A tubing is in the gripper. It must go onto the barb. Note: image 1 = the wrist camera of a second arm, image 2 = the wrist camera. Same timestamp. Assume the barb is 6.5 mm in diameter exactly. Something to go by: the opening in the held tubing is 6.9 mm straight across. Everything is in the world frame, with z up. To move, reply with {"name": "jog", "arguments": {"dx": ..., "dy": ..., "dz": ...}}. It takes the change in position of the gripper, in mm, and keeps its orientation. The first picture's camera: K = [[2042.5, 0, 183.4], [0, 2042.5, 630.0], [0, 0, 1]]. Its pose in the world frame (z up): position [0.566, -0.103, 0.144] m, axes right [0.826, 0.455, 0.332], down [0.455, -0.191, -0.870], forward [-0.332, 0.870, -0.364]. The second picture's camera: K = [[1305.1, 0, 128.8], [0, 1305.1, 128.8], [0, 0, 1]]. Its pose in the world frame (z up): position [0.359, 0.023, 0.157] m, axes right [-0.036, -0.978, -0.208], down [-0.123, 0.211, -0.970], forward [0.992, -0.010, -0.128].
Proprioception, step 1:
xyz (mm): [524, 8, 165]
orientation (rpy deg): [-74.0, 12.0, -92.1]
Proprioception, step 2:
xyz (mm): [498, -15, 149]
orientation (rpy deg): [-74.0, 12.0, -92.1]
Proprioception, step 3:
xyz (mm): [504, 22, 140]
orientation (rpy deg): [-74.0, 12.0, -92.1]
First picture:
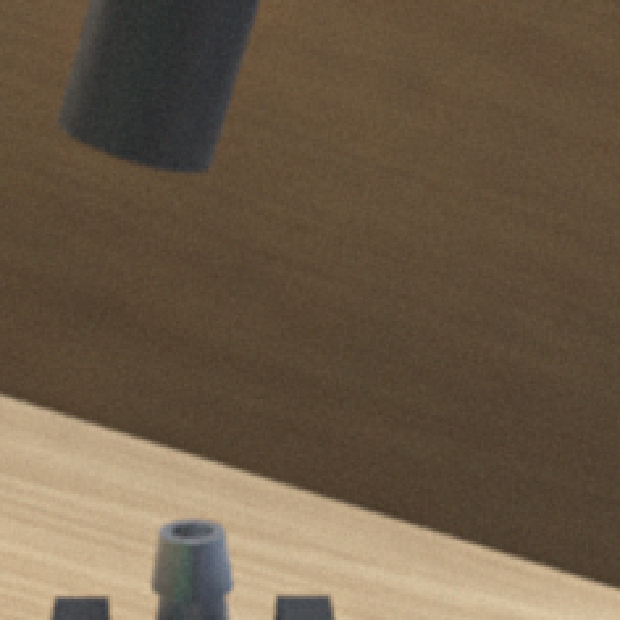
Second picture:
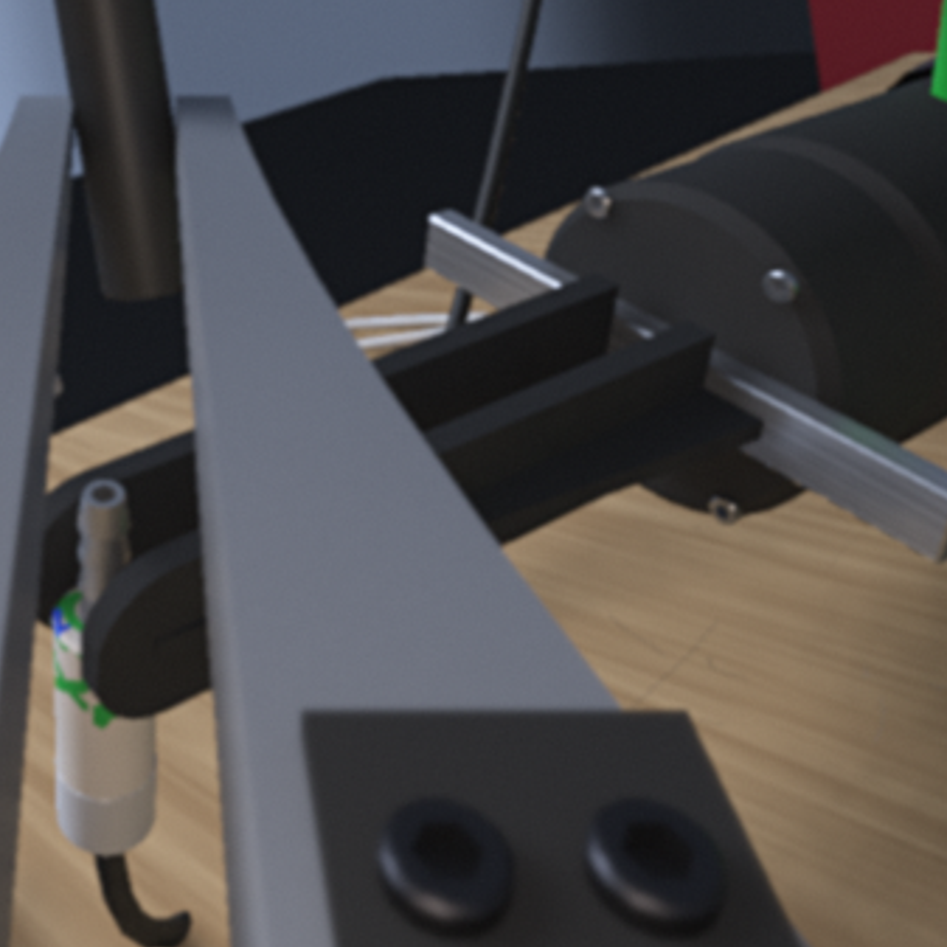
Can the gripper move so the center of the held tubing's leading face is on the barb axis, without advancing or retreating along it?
{"name": "jog", "arguments": {"dx": 1, "dy": 5, "dz": 1}}
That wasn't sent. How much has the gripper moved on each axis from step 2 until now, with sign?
[6, 37, -9]
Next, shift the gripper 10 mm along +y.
{"name": "jog", "arguments": {"dx": 0, "dy": 10, "dz": 0}}
